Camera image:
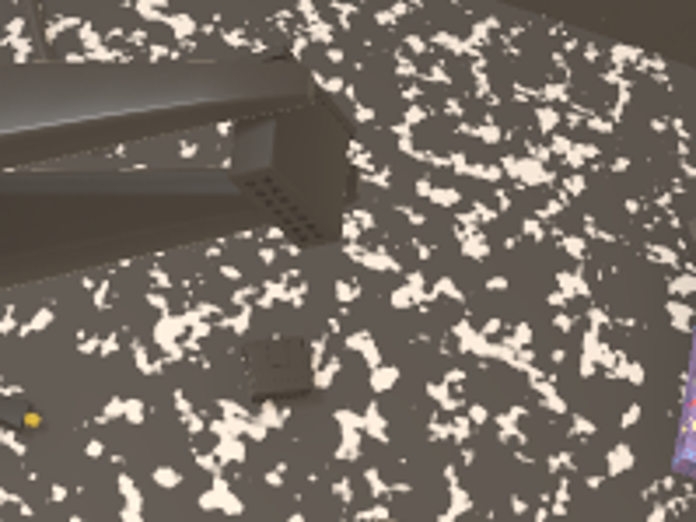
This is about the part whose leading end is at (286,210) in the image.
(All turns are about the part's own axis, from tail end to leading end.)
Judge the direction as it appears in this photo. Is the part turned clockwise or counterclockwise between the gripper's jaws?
counterclockwise
